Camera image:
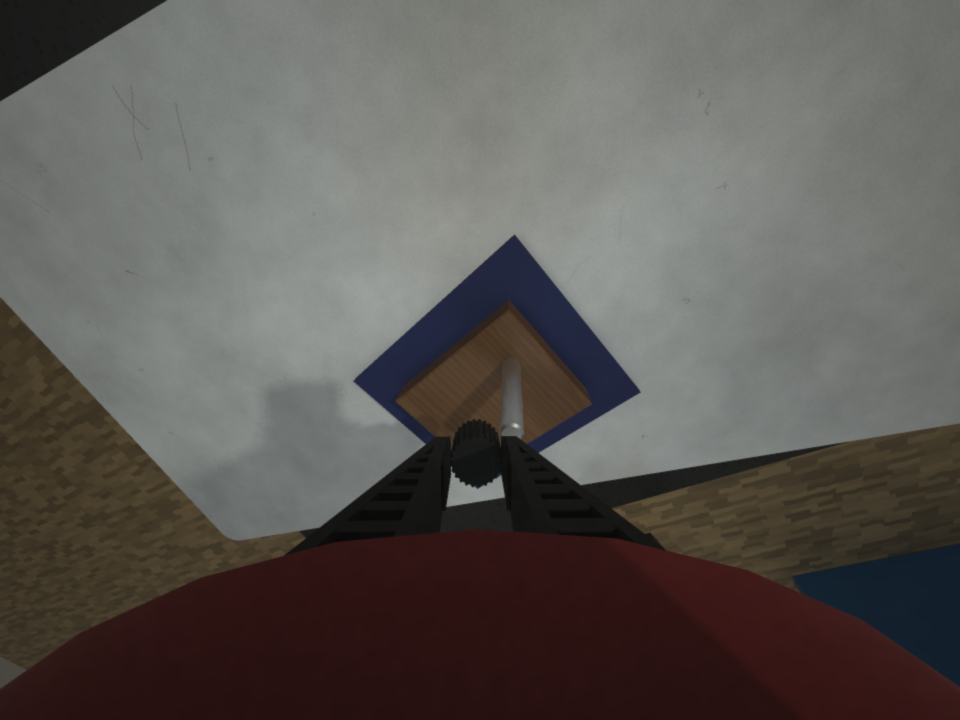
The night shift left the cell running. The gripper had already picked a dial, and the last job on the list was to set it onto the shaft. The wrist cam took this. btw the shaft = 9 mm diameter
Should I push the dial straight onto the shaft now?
No. Swing the dial's rear end 4 degrees left and 20 degrees away from the camera, pivoting on its leading end. Move the dial 12.6 mm right and 1.8 mm toward the camera. Then guide it straight on.
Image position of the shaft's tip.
x=511, y=434
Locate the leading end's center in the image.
x=476, y=440
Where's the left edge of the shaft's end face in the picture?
x=501, y=433
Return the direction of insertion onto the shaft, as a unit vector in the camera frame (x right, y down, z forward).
[0.08, -0.45, 0.89]
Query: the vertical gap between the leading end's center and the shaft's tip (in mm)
3.0 mm
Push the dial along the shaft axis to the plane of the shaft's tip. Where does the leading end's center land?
x=477, y=435
